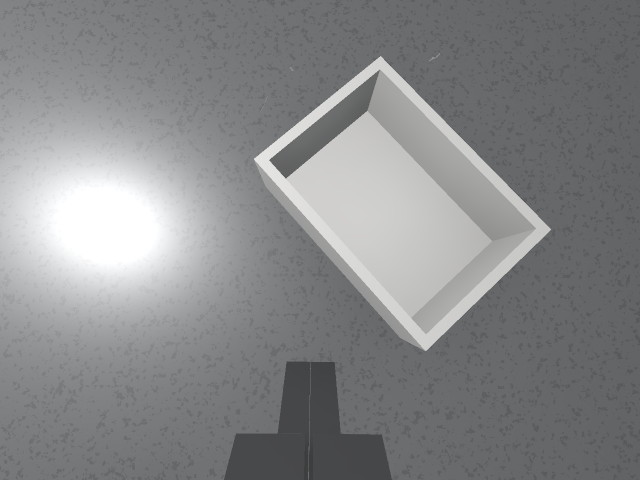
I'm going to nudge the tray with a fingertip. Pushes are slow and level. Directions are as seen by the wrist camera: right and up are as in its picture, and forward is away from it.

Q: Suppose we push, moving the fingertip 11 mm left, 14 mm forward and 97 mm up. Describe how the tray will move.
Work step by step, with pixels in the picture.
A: The push goes from (310, 384) to (286, 147).
In the picture, it goes mostly up.
The center of mass is at (389, 208).
The push's line passes left of the center of mass.
Pushing up, left of the center of mass, turns it clockwise.
Answer: It slides, and turns clockwise by about 25° (seen from above).

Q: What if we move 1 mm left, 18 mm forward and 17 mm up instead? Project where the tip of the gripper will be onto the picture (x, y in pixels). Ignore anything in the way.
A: (308, 328)
